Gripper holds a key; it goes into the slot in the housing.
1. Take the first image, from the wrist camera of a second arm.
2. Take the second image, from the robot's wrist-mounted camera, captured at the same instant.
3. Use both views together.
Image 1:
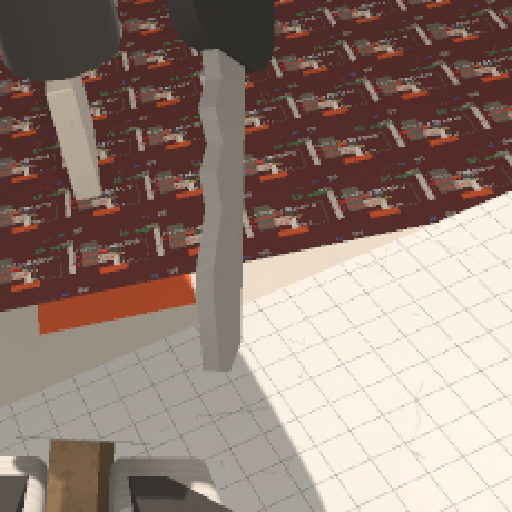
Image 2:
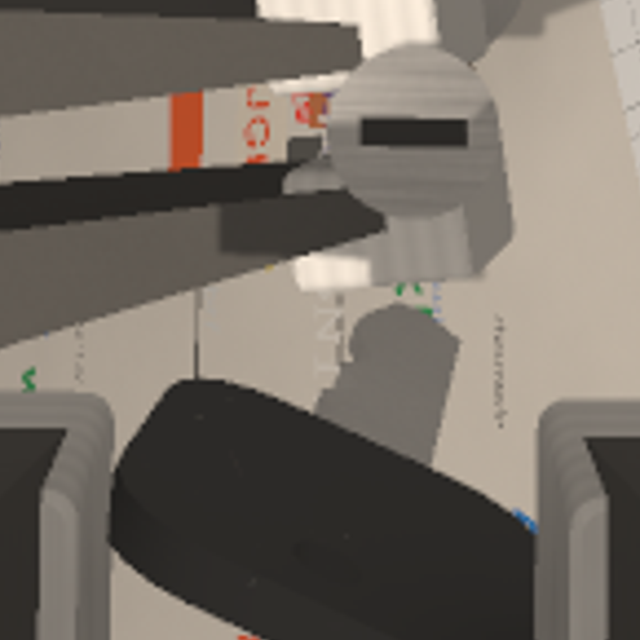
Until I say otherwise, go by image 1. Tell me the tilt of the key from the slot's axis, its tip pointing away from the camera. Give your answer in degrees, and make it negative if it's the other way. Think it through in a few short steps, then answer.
If it were straight, the key would be seen about 94° from end-on
It's seen about 88° from end-on
Its back end leans 94 - 88 = 6° nearer to the camera, so its tip points further from the camera
Answer: 6
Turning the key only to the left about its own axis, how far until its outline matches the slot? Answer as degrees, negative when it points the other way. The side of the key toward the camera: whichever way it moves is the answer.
-22
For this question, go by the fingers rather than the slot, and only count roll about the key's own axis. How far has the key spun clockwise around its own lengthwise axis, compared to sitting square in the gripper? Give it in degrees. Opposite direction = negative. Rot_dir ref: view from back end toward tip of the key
22
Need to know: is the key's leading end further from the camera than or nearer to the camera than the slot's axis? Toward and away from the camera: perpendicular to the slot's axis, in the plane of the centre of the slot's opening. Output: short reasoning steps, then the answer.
Tip at (216, 370), slot at (84, 440)
Gap along the axis ≈ 7.6 mm
Pushed straight in, it lands at (215, 447)
Its miss has a component of 0.1 px nearer to the camera
Scale that way ≈ 0.07 px/mm
Offset = 0.1 / 0.07 = 1.4 mm
Answer: Nearer
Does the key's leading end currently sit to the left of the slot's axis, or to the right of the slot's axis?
Right
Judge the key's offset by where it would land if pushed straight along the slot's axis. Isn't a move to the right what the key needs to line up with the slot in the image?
No
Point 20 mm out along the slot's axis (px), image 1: (94, 250)
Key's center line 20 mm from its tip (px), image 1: (220, 180)
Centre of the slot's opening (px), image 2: (413, 132)
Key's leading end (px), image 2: (409, 318)
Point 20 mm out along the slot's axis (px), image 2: (414, 178)
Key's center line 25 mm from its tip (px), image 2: (375, 417)
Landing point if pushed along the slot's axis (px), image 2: (409, 294)
